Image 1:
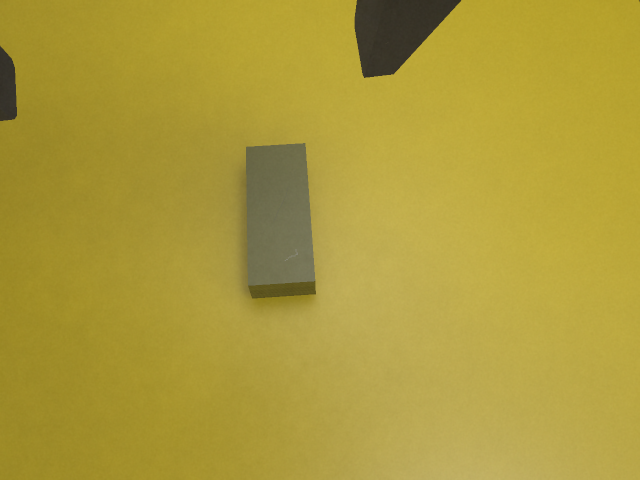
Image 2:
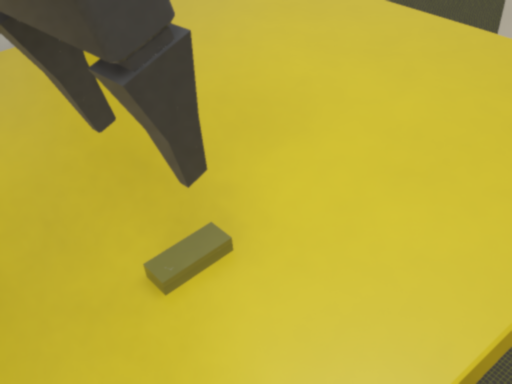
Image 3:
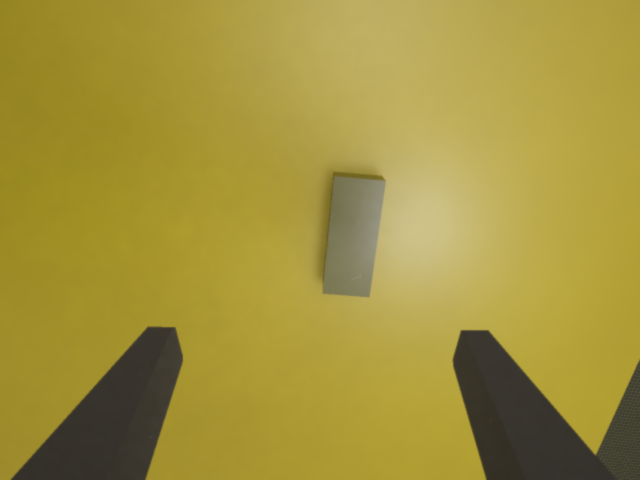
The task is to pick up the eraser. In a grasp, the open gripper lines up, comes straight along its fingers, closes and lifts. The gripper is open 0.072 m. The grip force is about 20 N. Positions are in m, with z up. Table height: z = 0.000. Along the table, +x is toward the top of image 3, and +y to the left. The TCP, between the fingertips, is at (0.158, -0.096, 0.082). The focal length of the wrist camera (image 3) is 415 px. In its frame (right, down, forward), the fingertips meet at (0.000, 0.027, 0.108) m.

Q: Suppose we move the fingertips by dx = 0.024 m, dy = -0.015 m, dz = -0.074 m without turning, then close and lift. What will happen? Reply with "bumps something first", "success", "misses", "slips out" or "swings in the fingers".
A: success

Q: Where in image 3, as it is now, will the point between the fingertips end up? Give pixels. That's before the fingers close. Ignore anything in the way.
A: (355, 192)

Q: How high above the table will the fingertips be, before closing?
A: 0.008 m
